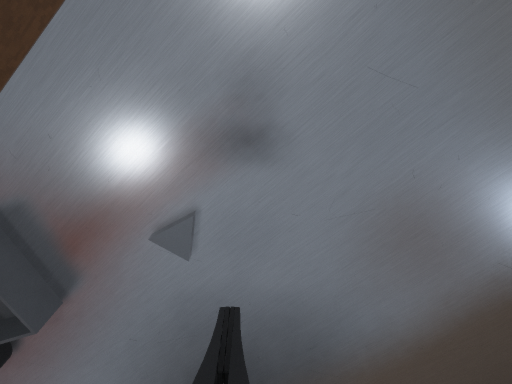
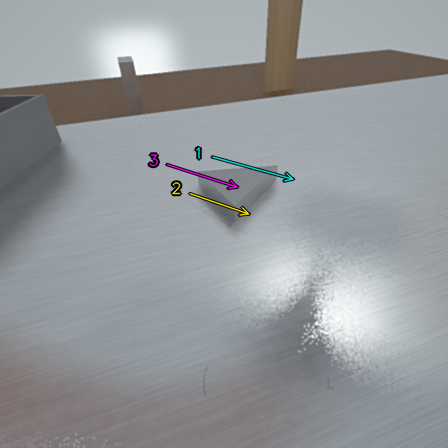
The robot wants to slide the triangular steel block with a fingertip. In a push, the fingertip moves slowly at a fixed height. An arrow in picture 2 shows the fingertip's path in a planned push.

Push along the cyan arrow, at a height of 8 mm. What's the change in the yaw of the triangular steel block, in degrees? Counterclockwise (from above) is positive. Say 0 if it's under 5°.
-23
